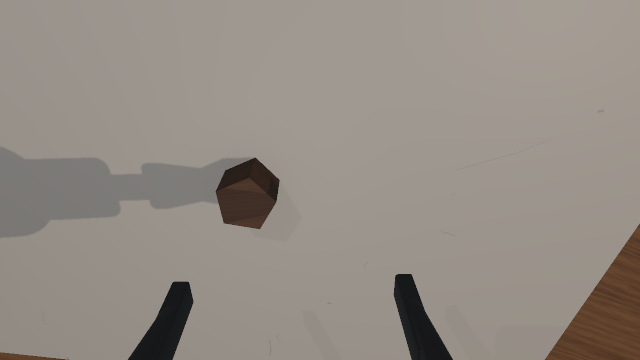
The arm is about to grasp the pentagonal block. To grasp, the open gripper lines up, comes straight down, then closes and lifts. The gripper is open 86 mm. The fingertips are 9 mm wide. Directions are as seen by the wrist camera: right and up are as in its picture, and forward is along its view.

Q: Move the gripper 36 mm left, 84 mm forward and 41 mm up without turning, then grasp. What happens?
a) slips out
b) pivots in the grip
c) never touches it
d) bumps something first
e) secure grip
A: e

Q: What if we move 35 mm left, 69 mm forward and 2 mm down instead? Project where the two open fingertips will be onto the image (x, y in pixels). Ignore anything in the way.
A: [171, 261] and [313, 257]

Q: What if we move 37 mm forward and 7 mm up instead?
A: [216, 256] and [380, 251]
